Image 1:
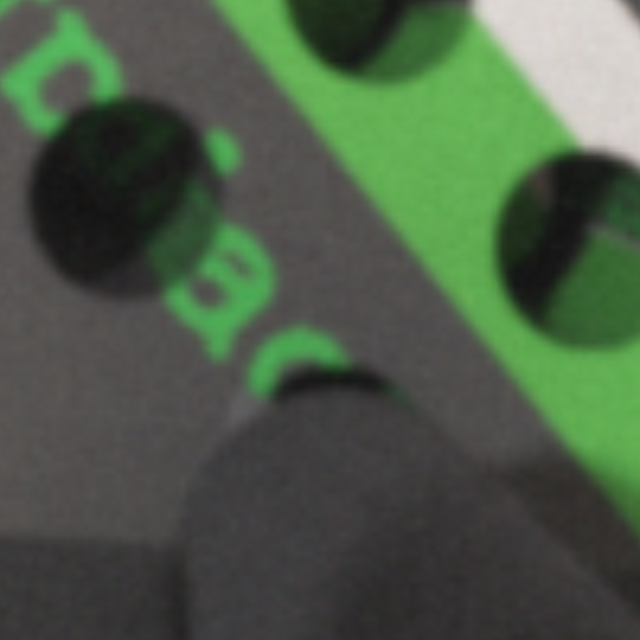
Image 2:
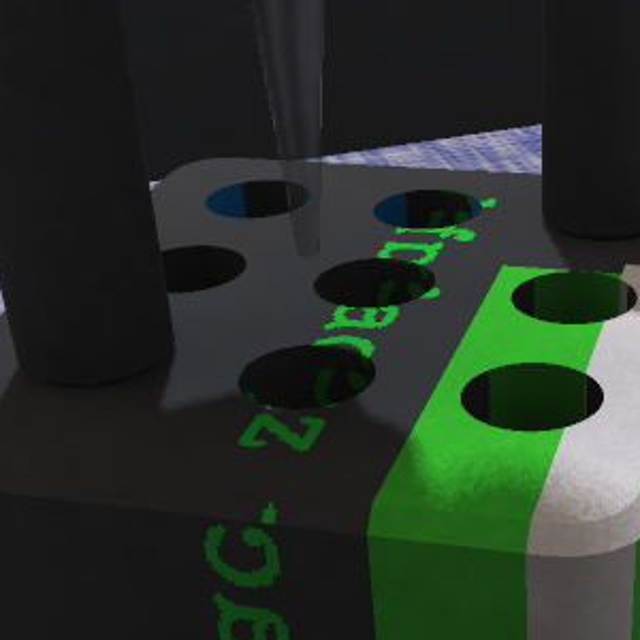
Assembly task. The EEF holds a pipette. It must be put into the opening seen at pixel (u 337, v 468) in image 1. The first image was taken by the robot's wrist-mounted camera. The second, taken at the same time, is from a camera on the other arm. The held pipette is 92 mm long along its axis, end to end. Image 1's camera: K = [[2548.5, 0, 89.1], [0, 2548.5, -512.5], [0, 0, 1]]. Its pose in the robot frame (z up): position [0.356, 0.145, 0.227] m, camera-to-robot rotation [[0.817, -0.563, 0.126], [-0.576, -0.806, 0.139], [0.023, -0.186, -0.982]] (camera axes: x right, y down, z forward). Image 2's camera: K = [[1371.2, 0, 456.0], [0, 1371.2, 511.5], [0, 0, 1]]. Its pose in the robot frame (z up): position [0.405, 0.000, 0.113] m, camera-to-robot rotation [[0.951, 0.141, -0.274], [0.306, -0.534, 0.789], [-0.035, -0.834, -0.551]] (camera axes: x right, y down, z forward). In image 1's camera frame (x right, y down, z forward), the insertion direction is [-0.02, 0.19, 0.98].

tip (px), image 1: [246, 406]
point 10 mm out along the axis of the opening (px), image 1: [356, 500]
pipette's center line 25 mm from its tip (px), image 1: [289, 481]
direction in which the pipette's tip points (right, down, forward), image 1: [-0.03, 0.20, 0.98]
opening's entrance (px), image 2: [307, 375]
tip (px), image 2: [308, 252]
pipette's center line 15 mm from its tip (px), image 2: [295, 99]
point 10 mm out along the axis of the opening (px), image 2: [296, 278]
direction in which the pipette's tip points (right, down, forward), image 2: [0.02, 0.83, 0.55]
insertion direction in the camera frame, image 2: [0.03, 0.83, 0.55]
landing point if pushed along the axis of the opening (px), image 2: [317, 335]
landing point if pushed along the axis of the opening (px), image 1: [234, 383]
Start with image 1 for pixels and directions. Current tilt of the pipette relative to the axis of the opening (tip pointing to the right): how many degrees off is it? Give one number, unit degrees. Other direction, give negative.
0
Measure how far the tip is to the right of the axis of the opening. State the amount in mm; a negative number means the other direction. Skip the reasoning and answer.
-6.7
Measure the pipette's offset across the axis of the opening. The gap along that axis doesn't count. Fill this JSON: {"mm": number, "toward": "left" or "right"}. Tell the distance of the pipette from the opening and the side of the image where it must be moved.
{"mm": 6.7, "toward": "right"}
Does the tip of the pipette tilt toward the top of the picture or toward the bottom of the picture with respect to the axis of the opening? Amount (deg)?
1° down
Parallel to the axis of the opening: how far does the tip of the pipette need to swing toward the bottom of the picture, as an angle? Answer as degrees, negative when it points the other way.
-1
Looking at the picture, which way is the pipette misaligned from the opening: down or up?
Up
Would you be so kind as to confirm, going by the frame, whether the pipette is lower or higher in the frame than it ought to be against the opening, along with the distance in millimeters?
Higher, 5.3 mm
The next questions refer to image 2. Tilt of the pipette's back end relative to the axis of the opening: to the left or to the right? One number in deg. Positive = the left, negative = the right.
-1
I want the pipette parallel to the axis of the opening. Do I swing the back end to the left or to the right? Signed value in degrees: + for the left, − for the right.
1
